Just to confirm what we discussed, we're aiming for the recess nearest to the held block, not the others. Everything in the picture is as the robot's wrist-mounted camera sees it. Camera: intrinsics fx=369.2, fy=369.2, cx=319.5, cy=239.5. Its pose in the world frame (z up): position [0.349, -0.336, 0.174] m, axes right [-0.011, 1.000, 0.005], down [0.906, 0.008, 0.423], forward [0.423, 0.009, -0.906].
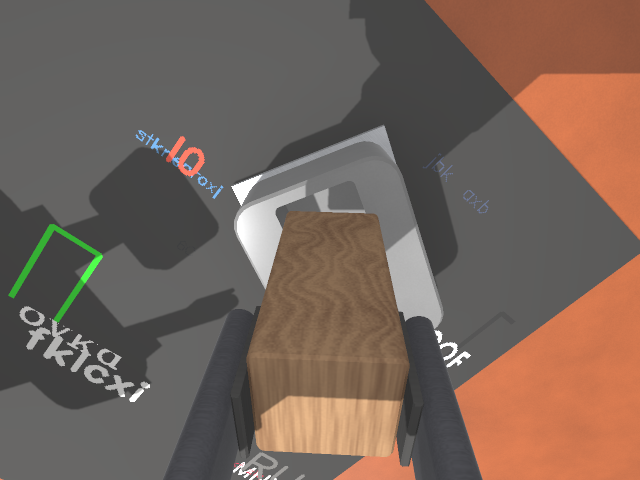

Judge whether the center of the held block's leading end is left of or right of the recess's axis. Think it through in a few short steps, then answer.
Tip at (331, 250), recess at (327, 231)
Gap along the axis ≈ 14.1 mm
Pushed straight in, it lands at (330, 235)
Its miss has a component of 1.9 px right
Scale that way ≈ 2.44 px/mm
Offset = 1.9 / 2.44 = 0.8 mm
Final answer: Right

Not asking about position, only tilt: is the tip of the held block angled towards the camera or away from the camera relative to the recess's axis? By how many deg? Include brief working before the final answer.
If it were straight, the held block would be seen about 27° from end-on
It's seen about 31° from end-on
Its rear end leans 31 - 27 = 4° away from the camera, so its tip points towards the camera
Final answer: Towards, 4°

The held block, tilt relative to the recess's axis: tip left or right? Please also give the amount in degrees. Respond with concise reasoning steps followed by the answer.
Tip at (331, 250)
50 mm back along its center line: (327, 350)
If it were straight, that would be at (337, 339)
The difference has a component of 10.5 px left
At about 3.89 px/mm, that's 10.5 / 3.89 = 2.7 mm
Its rear end leans asin(2.7 / 50) = 3° that way, so its tip points right
Final answer: Right, 3°

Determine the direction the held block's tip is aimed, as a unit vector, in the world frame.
[-0.08, 0.05, -1.00]

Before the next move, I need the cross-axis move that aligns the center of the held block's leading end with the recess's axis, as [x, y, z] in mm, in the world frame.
[-1.9, -0.9, 0.0]

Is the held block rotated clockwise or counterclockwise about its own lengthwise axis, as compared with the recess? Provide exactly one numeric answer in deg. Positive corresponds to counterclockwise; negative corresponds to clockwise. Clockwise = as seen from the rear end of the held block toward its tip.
-22

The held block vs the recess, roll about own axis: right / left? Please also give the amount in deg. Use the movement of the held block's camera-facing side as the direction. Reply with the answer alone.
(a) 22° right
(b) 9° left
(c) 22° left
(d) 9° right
a

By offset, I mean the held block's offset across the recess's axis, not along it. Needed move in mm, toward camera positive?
2.0 mm

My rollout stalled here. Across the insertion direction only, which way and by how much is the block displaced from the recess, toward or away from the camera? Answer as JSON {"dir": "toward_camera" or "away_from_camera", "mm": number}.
{"dir": "away_from_camera", "mm": 2.0}

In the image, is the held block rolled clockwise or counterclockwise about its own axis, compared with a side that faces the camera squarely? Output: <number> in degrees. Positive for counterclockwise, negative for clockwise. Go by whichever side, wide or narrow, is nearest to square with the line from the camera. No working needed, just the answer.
0
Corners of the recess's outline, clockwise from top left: (273, 209), (353, 178), (379, 251), (305, 277)
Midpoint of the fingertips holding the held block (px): (328, 338)
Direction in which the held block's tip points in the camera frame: [0.04, -0.49, 0.87]
